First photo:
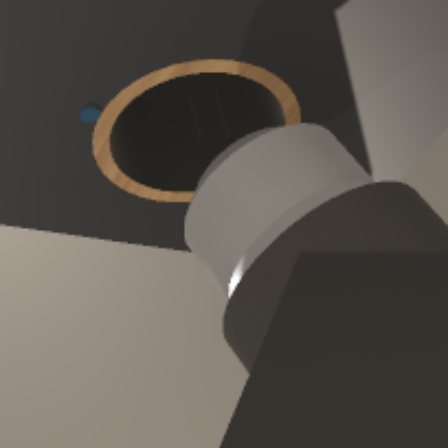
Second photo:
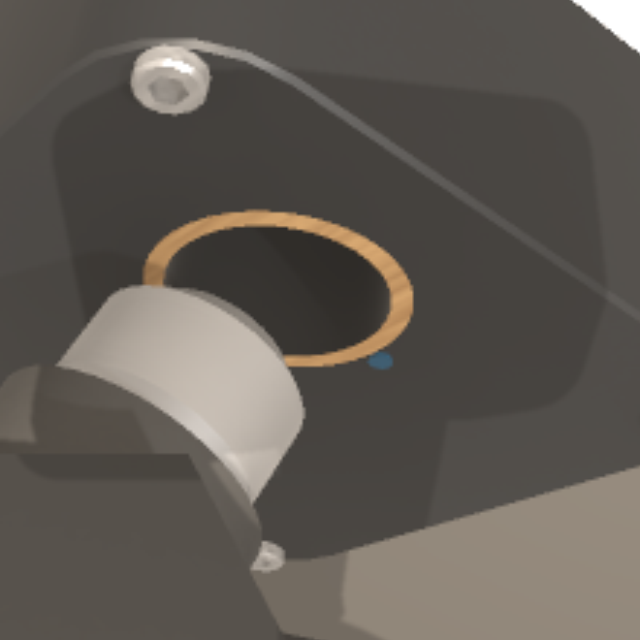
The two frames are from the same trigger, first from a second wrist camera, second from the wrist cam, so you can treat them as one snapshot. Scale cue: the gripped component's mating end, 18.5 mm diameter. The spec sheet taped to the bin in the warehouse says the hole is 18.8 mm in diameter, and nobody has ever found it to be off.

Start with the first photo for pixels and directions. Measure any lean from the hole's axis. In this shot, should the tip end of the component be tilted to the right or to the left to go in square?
It should be tilted to the right.

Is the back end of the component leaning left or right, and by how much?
Right, 20.6°

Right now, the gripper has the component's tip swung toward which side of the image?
Left

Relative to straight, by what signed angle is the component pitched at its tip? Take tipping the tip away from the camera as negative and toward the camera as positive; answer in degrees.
+3.2°

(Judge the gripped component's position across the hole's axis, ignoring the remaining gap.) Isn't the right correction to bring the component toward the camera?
Yes

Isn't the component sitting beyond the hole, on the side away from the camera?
Yes

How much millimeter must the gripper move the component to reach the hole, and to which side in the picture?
4.1 mm to the left
